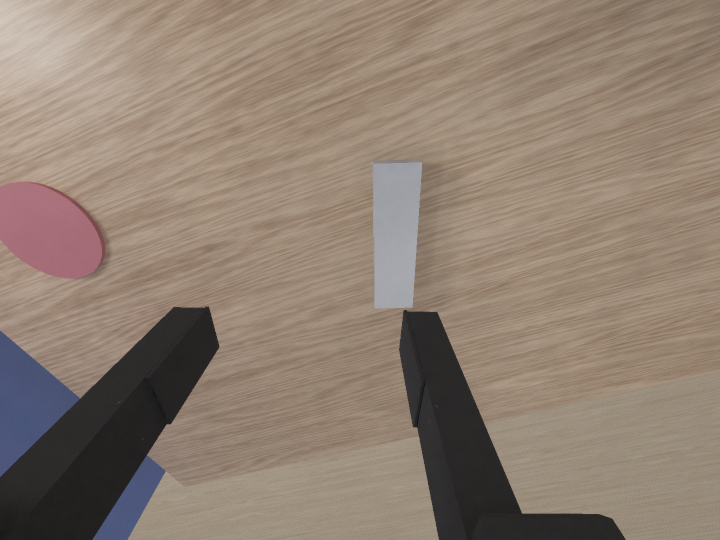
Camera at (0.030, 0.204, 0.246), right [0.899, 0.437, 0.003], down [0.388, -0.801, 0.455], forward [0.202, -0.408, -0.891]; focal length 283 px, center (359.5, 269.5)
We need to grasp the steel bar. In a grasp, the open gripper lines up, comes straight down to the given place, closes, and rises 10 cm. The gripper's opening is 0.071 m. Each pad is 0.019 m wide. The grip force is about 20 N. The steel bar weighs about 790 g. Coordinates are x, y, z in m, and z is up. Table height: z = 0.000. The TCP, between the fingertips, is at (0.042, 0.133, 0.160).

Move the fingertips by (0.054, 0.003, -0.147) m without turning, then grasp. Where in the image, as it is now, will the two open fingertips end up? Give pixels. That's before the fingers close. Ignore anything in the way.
(353, 239) and (434, 241)

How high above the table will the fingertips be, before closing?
0.013 m

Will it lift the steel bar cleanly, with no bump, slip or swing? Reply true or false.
true
